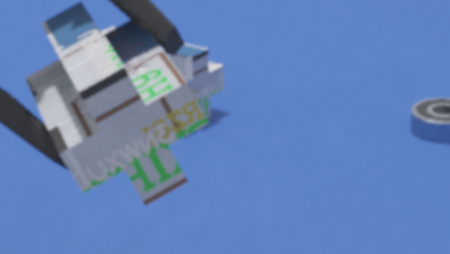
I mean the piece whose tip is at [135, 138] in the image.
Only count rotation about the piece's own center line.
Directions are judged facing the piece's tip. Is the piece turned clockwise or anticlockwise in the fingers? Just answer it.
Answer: clockwise
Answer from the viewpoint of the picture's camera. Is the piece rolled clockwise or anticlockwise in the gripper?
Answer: clockwise
